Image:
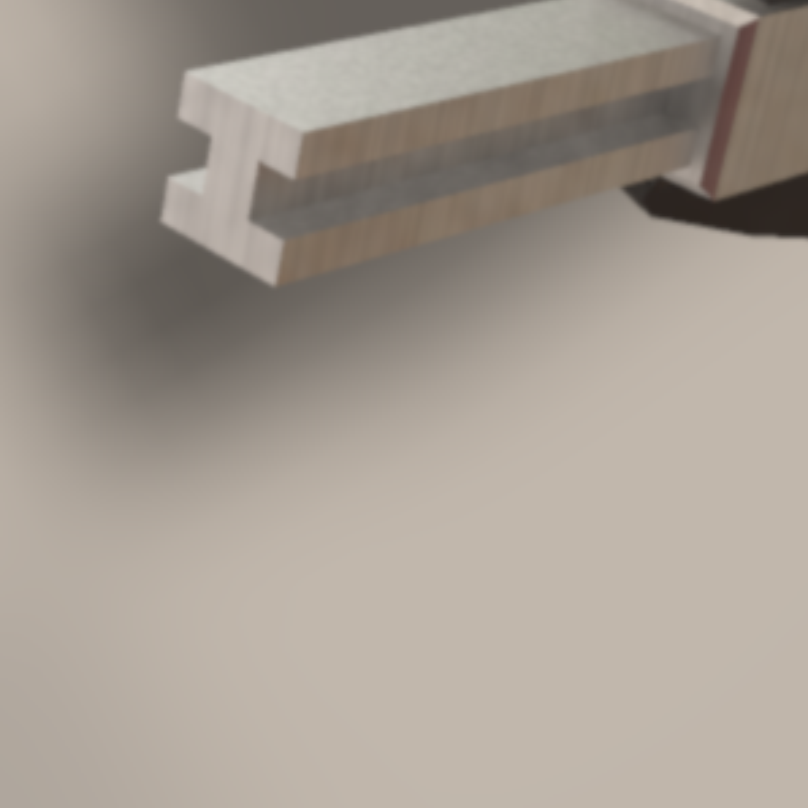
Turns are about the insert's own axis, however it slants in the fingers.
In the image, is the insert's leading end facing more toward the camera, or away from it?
toward
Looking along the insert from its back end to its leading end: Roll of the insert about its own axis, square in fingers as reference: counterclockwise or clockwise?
clockwise
